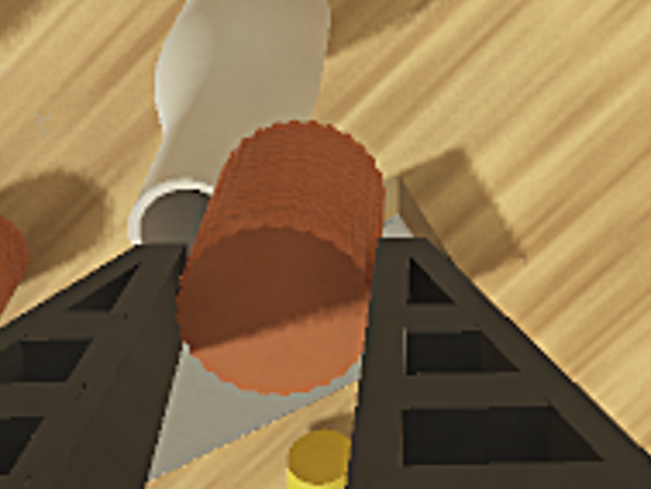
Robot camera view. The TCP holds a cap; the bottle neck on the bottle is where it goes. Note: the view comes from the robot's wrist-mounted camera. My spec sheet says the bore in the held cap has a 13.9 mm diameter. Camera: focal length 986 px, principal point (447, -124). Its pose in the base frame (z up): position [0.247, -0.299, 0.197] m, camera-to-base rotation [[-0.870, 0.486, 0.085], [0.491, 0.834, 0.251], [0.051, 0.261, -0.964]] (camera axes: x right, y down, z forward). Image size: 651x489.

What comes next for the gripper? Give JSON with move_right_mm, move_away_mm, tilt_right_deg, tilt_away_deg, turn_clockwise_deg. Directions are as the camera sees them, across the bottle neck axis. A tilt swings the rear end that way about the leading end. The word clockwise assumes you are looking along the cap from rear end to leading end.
{"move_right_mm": -10.9, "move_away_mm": 8.3, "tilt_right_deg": 2, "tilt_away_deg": -1, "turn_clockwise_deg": 0}
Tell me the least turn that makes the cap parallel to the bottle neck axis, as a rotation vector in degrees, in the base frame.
[-1, -2, 0]
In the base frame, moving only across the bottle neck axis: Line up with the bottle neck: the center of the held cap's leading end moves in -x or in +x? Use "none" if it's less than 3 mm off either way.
+x
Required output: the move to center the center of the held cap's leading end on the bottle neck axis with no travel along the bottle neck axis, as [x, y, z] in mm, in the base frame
[13.5, -1.8, 0.0]
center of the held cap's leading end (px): (301, 194)
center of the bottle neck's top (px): (187, 231)
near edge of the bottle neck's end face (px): (199, 180)
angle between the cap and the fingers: 0 deg
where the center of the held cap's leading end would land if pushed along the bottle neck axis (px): (303, 186)
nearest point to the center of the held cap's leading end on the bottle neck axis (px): (185, 240)
